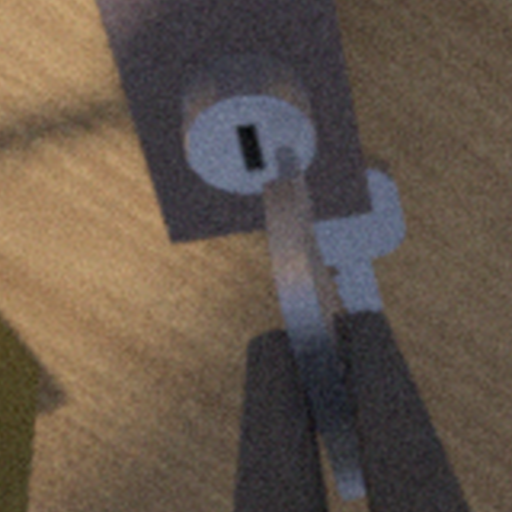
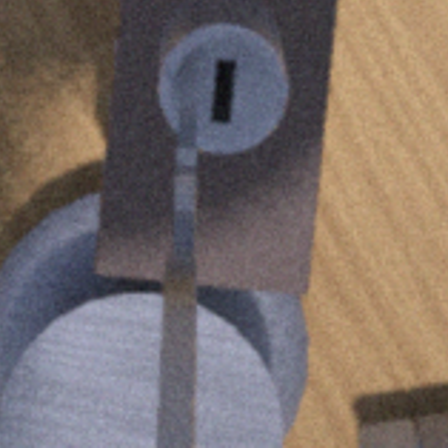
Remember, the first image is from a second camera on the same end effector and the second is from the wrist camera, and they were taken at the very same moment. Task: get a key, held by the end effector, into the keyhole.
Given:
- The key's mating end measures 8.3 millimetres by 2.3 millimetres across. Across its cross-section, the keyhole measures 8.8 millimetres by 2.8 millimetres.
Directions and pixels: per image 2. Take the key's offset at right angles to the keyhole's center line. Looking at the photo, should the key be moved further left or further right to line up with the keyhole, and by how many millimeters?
Further right, 4.9 mm

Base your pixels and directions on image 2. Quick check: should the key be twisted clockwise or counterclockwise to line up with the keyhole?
clockwise

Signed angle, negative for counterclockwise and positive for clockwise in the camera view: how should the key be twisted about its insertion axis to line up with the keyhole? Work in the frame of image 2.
6°

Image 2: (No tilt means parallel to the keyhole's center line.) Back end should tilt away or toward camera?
toward

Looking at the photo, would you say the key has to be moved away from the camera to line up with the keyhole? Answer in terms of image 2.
Yes

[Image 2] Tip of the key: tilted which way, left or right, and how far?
4° to the right

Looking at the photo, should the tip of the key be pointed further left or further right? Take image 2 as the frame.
It should be pointed further left.

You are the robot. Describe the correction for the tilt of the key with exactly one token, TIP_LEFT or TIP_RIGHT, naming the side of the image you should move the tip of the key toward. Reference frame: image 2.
TIP_LEFT
